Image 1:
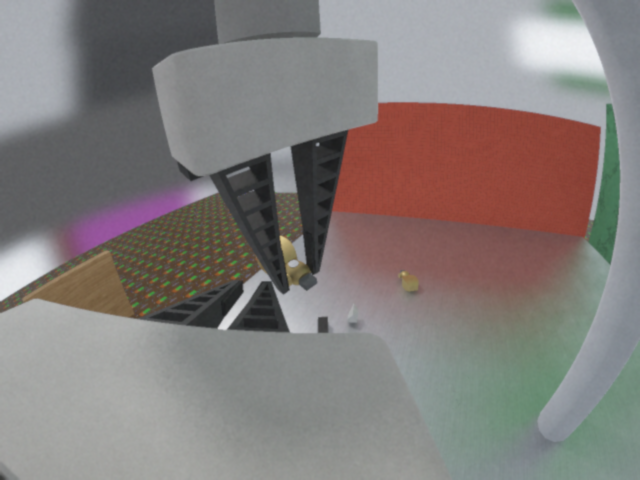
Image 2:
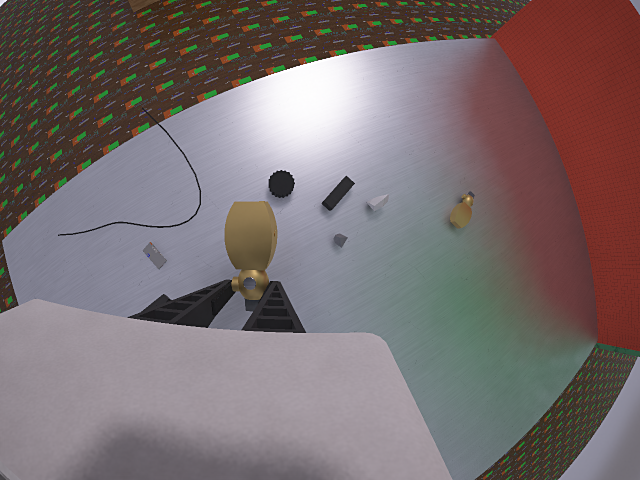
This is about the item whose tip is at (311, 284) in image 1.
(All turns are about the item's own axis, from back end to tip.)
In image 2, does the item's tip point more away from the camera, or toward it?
away
